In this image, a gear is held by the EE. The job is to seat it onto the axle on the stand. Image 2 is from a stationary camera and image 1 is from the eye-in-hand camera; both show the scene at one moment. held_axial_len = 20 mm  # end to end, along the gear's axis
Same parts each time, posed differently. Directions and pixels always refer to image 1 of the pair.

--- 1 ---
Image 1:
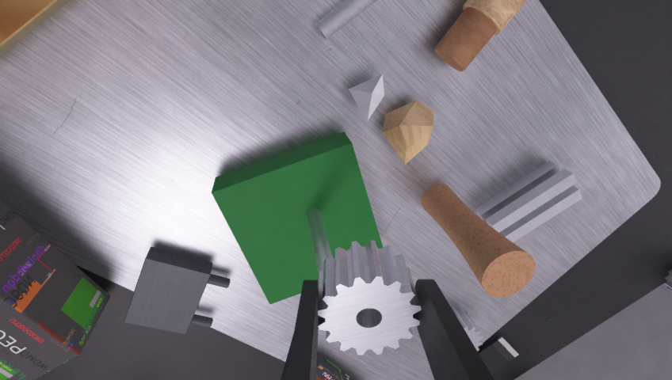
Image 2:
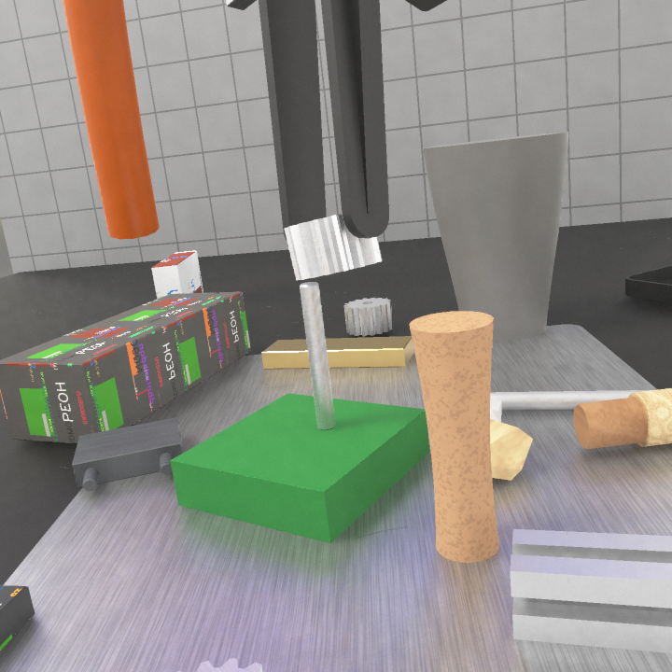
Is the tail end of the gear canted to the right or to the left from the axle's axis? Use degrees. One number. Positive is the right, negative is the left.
-9

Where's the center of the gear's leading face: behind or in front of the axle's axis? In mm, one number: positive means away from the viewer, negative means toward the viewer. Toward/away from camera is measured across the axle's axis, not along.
-3
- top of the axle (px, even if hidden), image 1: (331, 288)
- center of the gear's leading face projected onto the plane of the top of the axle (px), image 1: (361, 271)

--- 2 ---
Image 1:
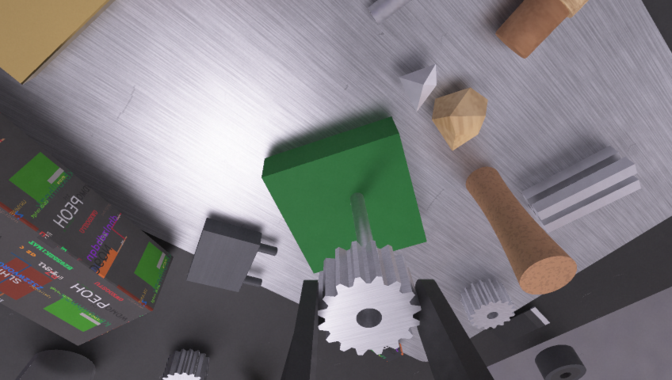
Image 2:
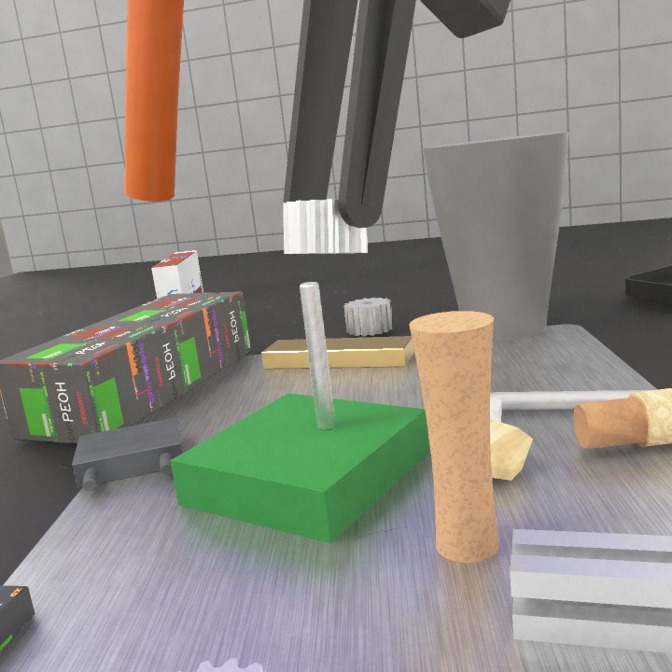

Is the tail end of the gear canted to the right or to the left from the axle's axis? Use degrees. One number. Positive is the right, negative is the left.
-2

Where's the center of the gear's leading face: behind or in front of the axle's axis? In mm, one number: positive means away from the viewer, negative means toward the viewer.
-15
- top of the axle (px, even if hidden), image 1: (373, 284)
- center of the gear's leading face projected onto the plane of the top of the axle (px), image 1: (361, 260)

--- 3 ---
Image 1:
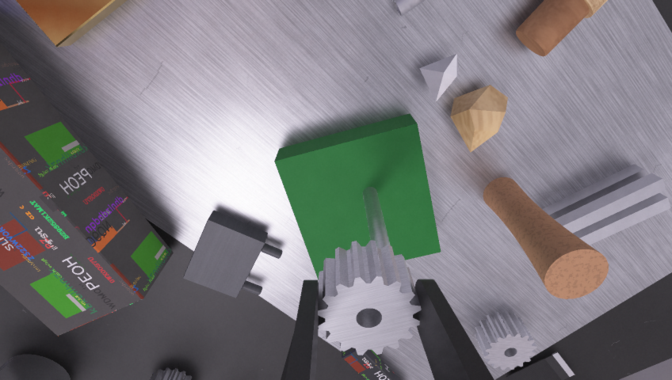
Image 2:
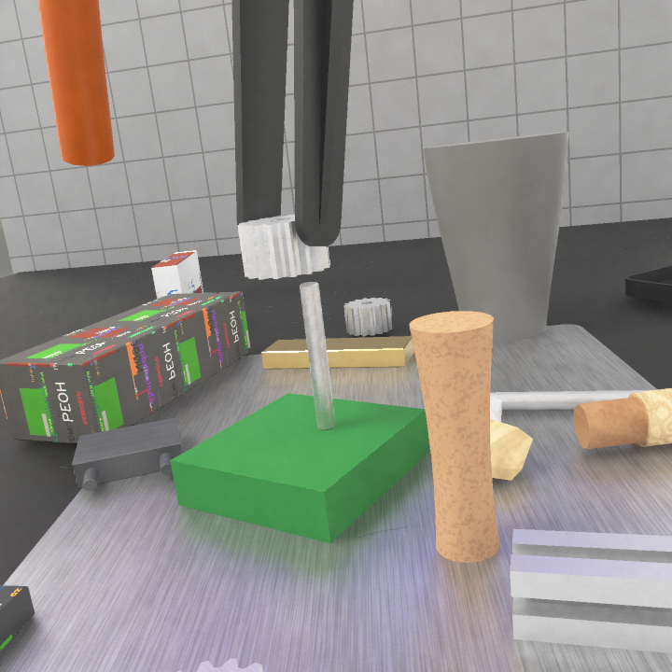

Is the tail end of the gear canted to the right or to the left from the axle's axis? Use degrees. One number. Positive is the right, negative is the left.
0

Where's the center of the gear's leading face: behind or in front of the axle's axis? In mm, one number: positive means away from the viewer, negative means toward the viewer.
2
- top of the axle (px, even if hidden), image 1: (384, 262)
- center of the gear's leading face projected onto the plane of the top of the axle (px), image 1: (363, 269)

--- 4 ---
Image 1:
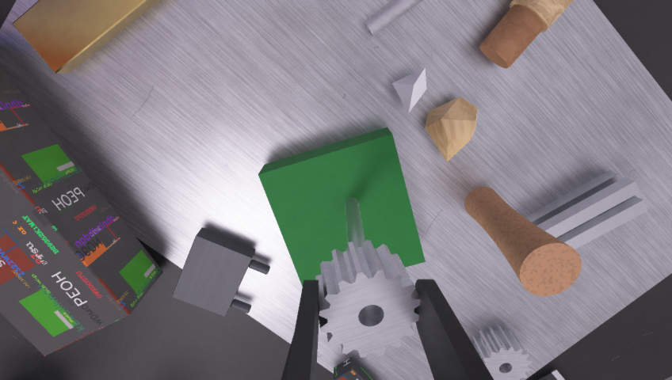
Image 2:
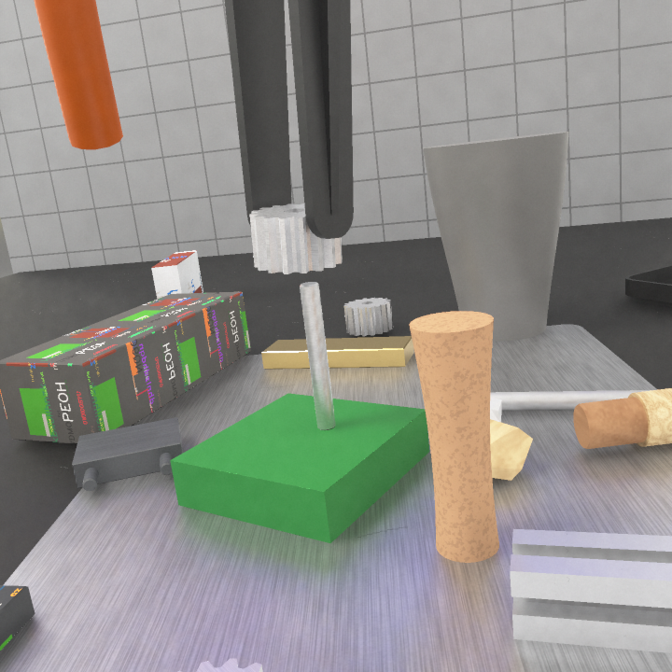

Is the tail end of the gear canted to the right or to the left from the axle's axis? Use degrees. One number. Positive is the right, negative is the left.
6

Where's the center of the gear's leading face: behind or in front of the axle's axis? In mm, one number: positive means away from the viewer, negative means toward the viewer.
4
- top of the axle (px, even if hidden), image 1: (358, 260)
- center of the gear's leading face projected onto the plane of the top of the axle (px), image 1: (358, 268)

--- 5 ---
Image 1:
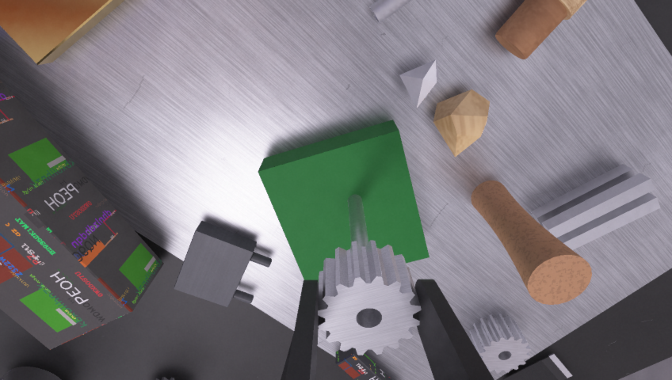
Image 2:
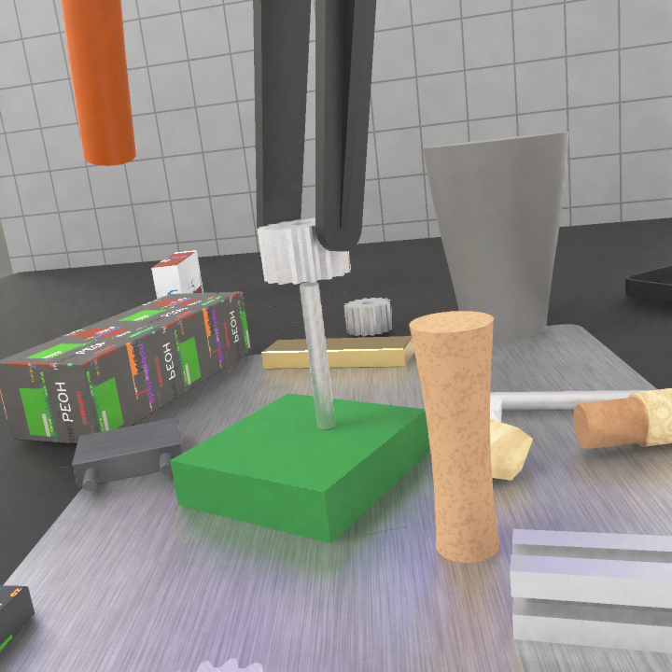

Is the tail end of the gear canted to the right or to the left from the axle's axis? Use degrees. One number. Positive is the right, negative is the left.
0

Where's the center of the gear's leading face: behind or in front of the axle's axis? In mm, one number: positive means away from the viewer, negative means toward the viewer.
0
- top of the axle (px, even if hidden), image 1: (363, 272)
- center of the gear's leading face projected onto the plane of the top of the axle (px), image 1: (363, 272)
